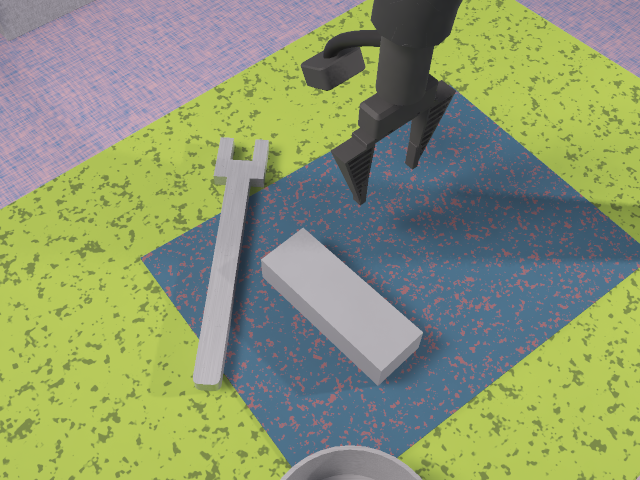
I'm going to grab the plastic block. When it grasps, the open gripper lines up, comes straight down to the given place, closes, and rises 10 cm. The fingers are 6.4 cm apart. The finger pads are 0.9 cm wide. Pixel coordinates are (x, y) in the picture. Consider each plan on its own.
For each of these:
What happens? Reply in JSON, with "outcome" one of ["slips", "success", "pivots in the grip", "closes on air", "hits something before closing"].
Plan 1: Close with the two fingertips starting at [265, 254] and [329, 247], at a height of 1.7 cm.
{"outcome": "slips"}
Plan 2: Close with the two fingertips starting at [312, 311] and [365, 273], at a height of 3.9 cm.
{"outcome": "closes on air"}
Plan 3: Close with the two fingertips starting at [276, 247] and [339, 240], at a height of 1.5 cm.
{"outcome": "slips"}
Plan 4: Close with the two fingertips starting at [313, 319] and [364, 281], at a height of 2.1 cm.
{"outcome": "success"}
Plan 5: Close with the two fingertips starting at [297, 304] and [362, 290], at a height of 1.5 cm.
{"outcome": "hits something before closing"}
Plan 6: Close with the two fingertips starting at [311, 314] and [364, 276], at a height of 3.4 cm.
{"outcome": "closes on air"}
